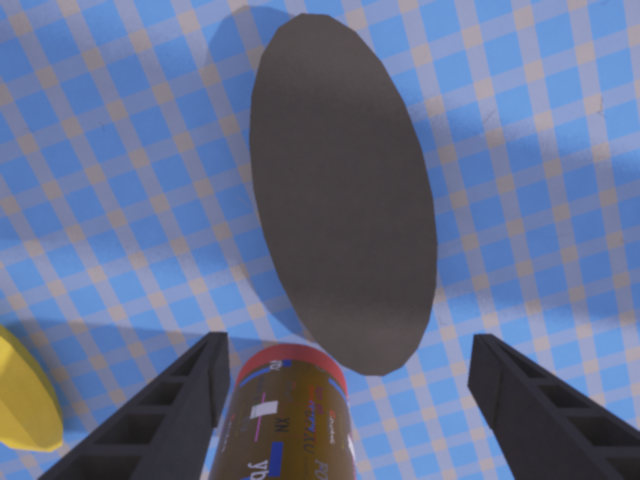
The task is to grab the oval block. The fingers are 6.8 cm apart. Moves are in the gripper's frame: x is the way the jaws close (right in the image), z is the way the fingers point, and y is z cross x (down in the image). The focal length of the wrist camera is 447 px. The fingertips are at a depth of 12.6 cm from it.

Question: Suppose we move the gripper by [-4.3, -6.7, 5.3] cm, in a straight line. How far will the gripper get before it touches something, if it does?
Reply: All the way

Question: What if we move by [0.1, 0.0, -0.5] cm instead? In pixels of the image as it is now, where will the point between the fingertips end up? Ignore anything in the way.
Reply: [355, 369]

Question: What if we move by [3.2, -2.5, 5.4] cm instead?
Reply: [426, 224]
